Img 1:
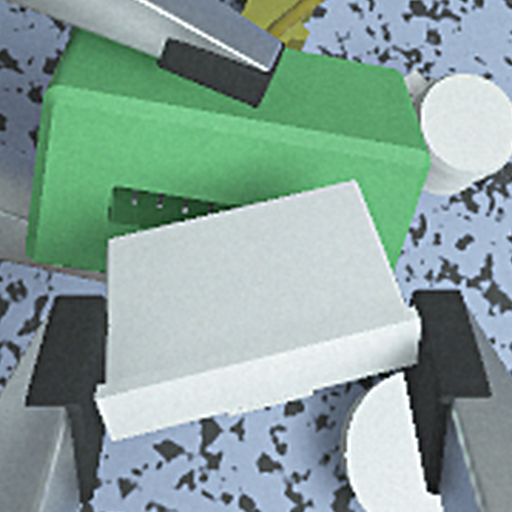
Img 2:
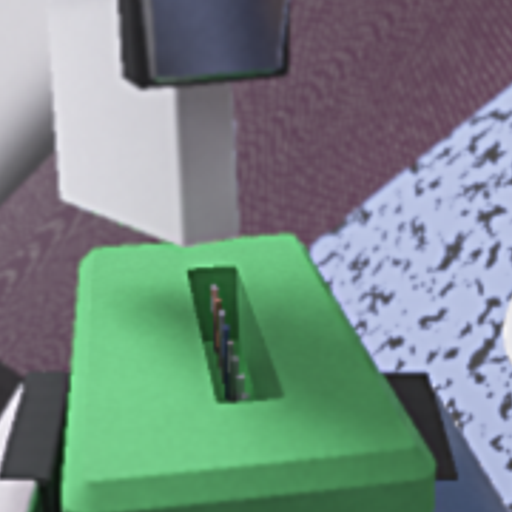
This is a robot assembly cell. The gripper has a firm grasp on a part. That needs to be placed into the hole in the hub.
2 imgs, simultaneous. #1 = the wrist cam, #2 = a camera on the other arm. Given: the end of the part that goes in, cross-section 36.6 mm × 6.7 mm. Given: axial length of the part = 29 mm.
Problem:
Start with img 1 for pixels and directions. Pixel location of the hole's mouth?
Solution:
(222, 222)

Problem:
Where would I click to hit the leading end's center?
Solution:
(236, 226)

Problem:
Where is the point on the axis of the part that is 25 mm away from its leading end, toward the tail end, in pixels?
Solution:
(260, 355)

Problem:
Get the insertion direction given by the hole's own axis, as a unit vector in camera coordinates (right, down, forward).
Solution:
[-0.03, -0.44, 0.90]

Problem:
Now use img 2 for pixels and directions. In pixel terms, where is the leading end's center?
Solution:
(138, 216)

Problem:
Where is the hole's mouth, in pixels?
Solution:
(227, 323)

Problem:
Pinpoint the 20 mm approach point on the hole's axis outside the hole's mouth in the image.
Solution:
(223, 166)

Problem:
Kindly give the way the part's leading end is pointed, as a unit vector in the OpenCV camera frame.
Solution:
[0.05, 0.99, 0.12]

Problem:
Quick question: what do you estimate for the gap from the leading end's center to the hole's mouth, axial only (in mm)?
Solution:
14.3 mm

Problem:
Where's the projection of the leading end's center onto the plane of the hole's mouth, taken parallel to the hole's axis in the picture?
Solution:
(144, 327)

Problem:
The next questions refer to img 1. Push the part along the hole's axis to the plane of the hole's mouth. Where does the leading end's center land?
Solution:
(238, 171)

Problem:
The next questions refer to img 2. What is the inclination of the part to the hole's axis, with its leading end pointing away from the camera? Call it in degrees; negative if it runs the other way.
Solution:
-7.6

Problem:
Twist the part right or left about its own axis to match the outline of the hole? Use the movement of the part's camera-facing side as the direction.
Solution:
left

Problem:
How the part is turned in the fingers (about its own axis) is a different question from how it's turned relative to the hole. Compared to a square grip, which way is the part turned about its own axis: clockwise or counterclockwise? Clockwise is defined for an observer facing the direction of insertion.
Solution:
counterclockwise

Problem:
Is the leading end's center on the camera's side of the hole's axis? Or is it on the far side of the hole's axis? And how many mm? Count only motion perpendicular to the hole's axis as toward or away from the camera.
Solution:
0.0 mm

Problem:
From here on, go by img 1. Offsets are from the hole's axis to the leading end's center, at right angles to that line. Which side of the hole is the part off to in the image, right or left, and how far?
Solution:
Right, 2.2 mm
